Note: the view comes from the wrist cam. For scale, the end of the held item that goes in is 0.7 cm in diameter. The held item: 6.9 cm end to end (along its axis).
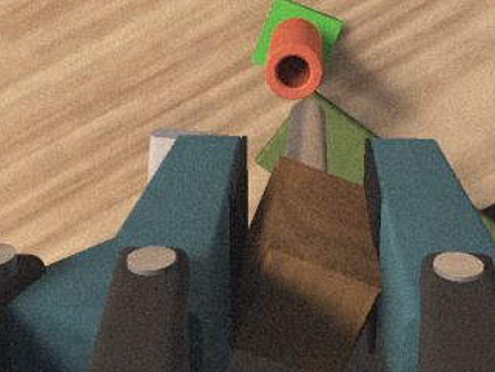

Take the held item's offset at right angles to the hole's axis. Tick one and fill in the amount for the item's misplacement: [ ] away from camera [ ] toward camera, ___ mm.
Away from camera, 2.2 mm
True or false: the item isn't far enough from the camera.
False
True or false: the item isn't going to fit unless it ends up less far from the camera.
True
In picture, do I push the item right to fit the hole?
No
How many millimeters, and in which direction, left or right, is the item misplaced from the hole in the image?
3.1 mm, right
